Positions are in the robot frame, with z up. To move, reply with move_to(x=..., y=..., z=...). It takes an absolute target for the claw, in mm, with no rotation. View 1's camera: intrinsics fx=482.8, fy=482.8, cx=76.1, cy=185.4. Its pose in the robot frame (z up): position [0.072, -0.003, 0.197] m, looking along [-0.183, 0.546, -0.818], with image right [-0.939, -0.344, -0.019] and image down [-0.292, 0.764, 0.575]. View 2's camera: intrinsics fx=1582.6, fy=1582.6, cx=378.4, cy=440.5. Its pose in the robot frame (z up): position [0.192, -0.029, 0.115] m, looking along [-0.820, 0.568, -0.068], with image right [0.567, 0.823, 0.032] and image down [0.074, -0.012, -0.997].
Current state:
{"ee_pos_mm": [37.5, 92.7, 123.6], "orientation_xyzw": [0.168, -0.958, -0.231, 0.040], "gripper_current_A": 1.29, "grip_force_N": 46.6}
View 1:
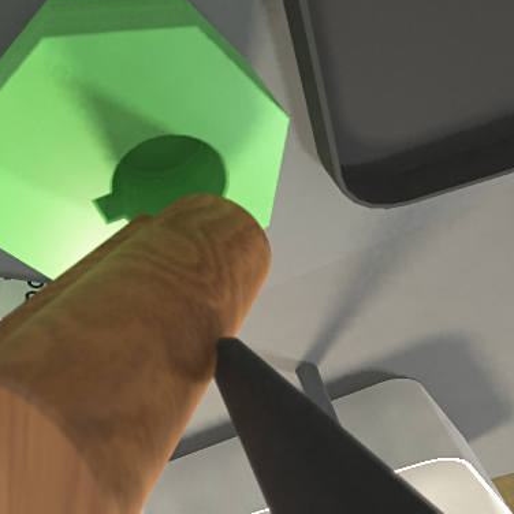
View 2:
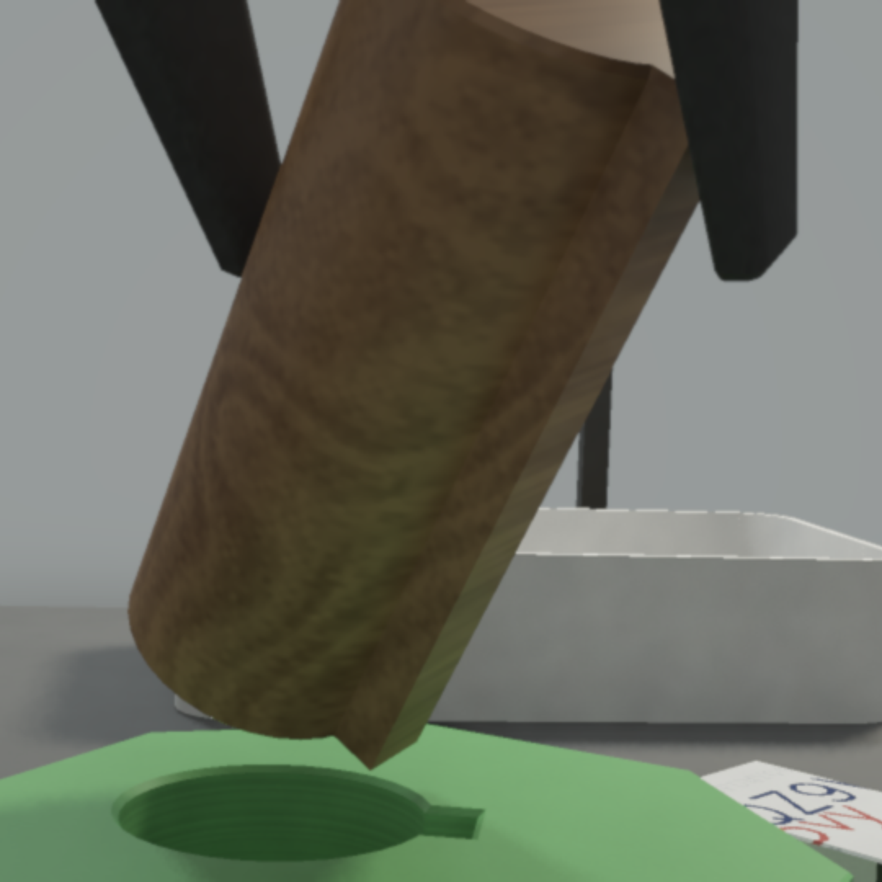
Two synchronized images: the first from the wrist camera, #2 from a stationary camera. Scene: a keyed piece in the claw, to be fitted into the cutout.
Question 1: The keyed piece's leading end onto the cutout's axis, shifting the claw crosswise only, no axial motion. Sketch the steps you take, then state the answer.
Now at [37.5, 92.7, 123.6]
Move by [16.9, -7.3, 0.0]
x: 37.5 + 16.9 = 54.4
y: 92.7 - 7.3 = 85.4
z: 123.6 + 0.0 = 123.6
Answer: move_to(x=54.4, y=85.4, z=123.6)

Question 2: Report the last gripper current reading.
1.29 A

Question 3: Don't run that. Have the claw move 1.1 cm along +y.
move_to(x=37.5, y=103.7, z=123.6)
